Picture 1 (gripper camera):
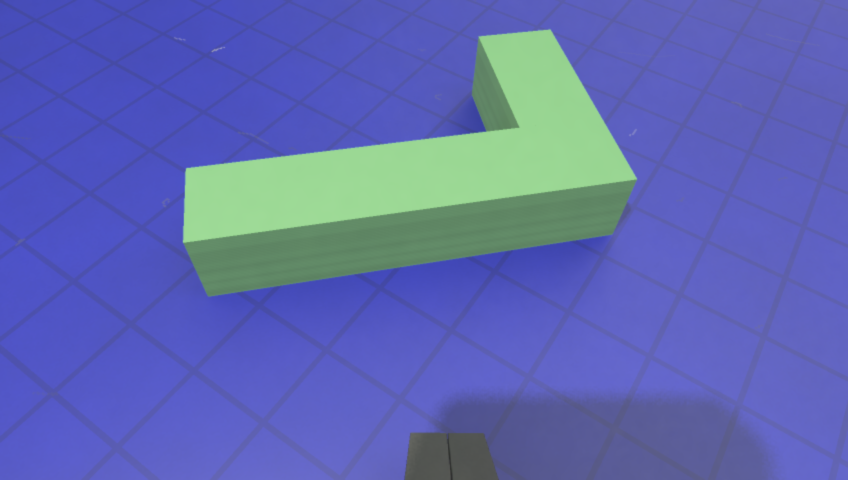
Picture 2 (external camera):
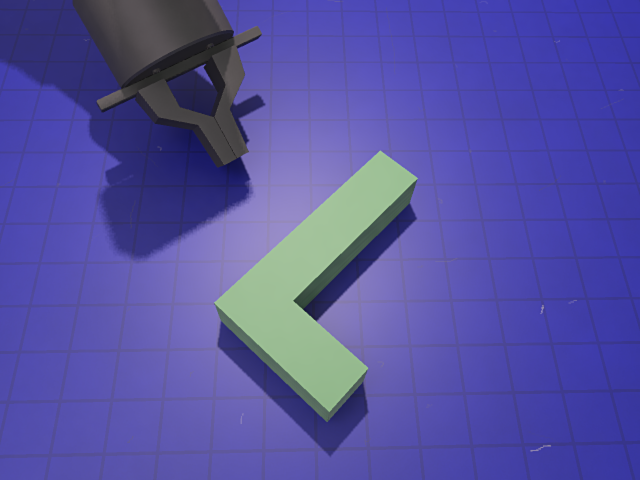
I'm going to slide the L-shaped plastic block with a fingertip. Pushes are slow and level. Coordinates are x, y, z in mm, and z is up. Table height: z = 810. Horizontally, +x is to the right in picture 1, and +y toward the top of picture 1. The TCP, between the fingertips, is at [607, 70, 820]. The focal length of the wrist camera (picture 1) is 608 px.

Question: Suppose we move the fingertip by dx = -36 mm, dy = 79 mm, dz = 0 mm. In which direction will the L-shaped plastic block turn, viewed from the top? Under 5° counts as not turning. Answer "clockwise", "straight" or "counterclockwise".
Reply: clockwise
